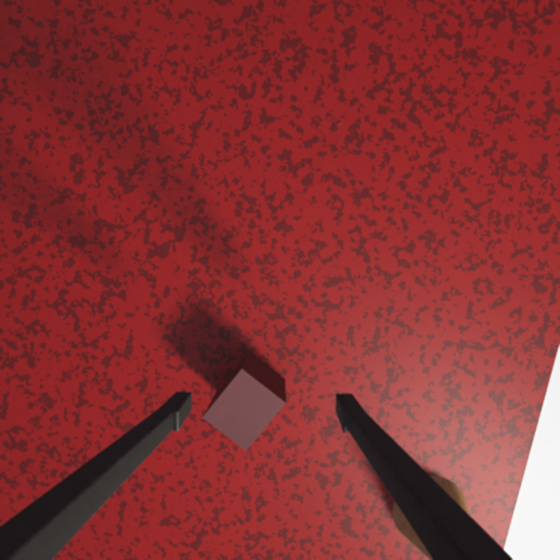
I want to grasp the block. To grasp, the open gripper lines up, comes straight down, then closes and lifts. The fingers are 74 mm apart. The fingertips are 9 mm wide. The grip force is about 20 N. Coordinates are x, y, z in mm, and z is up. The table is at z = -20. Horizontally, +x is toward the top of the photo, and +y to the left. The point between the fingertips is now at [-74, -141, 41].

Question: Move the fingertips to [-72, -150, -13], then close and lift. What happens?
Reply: It slips out as the fingers close.

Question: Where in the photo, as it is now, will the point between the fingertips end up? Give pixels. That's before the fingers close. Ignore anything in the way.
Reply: [281, 359]
